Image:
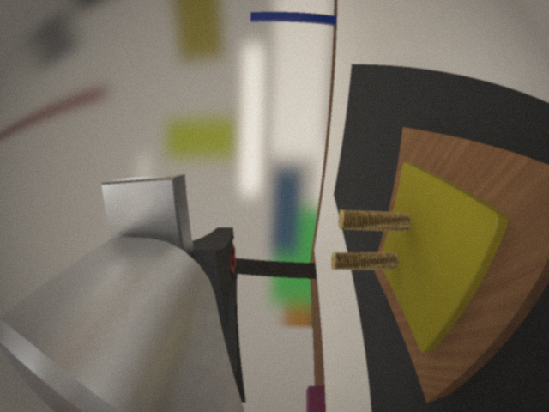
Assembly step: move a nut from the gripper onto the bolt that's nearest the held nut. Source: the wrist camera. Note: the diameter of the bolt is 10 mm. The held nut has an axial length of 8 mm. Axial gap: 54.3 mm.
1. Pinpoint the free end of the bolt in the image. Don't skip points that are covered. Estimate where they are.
(332, 261)
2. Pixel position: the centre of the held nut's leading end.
(233, 257)
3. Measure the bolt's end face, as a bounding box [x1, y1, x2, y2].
[330, 252, 334, 269]
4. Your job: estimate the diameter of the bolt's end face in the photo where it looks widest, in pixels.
18 px
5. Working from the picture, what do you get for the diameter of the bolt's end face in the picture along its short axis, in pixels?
4 px
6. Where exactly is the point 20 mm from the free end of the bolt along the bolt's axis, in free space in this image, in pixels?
(295, 259)
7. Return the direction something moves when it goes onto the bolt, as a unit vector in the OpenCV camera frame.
[1.00, 0.05, -0.03]
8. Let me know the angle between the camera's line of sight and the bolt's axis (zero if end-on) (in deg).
77°
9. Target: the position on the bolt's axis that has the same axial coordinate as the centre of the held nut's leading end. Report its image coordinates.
(231, 255)
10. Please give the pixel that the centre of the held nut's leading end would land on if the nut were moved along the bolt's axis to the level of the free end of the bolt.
(331, 263)
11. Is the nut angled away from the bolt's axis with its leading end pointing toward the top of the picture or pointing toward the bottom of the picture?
up
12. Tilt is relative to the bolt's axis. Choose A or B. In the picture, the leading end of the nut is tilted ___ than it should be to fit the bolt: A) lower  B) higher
B
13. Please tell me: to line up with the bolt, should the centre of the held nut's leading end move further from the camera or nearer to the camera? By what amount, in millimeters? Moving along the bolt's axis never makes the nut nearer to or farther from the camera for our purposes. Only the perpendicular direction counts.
Hard to tell from this view: probably between 8.0 mm nearer and 3.0 mm further. A closer look or another angle would help.
